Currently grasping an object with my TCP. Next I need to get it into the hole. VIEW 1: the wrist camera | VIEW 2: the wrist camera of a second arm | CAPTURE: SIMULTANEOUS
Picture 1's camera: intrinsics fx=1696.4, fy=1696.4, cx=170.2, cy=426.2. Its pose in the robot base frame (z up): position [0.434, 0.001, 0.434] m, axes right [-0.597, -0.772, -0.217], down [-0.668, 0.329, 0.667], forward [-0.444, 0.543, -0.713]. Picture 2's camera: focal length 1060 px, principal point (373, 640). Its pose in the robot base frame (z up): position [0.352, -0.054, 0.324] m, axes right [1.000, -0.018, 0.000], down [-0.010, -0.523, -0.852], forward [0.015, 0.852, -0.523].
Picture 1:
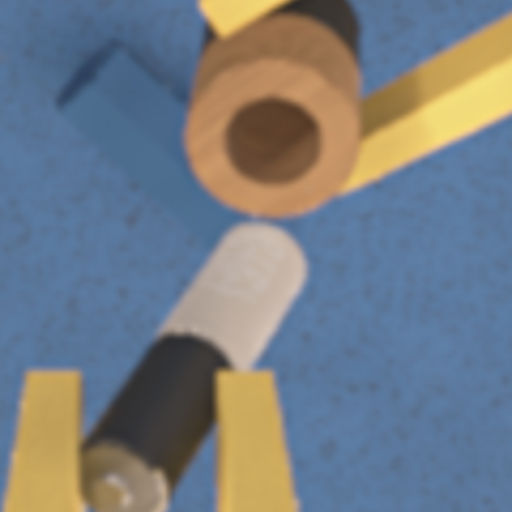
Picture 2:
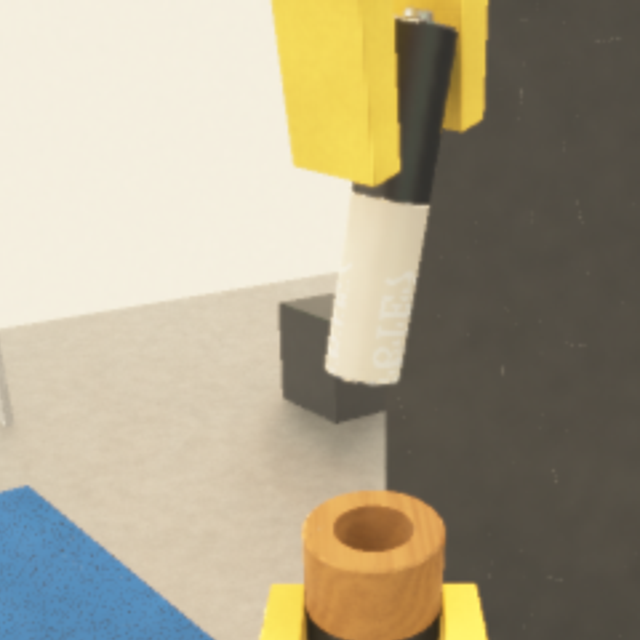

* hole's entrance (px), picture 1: (272, 142)
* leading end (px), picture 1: (263, 261)
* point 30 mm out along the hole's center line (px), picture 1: (261, 266)
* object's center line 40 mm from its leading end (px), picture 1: (131, 461)
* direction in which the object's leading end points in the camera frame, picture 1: [0.37, -0.57, 0.73]
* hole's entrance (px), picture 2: (373, 528)
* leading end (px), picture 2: (361, 375)
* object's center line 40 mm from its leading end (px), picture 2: (412, 58)
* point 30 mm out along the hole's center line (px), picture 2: (374, 348)
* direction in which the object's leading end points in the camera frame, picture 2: [-0.16, 0.88, 0.45]
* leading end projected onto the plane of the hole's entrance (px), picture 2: (362, 523)
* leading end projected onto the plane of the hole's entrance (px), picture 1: (272, 157)

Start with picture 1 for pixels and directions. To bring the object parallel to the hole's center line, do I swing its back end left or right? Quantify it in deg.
right, 16°

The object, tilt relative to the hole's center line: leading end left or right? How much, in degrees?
right, 16°

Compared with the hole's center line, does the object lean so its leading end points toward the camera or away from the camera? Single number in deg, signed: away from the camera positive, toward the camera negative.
-1

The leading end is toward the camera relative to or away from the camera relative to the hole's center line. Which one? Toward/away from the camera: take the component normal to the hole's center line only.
away
